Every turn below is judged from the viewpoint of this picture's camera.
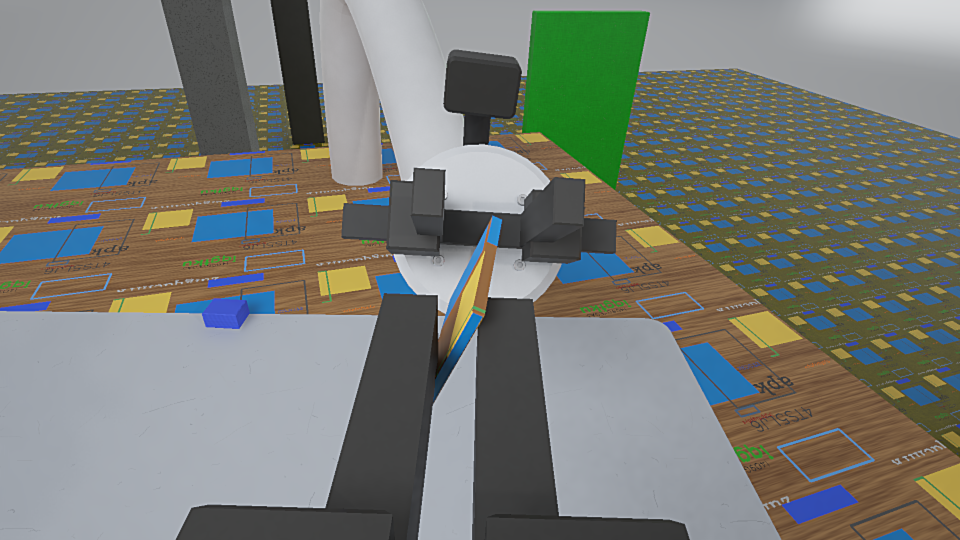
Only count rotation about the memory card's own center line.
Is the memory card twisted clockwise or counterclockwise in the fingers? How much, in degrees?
Clockwise, 21.1°
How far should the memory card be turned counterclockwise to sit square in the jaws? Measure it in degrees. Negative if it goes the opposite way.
+21.1
